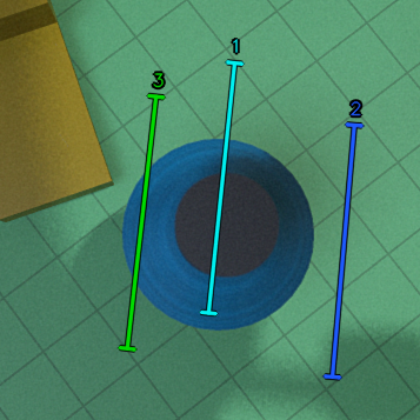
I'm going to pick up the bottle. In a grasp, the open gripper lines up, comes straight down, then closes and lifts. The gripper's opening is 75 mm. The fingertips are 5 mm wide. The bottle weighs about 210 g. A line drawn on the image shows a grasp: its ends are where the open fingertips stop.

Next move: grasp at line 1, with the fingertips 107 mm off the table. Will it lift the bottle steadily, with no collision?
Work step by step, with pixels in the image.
Open fingertips: (208, 312) and (234, 62)
Way in: clear.
The fingers overlap it by 19 mm from their tips.
Width at the pads: 29 mm
Once gripped, the pads press on it head-on.
Weight: about 210 g
Center of mass: (212, 239), 2 mm horizontally from the middle of where it's gripped
The pads can hold that.
Answer: Yes
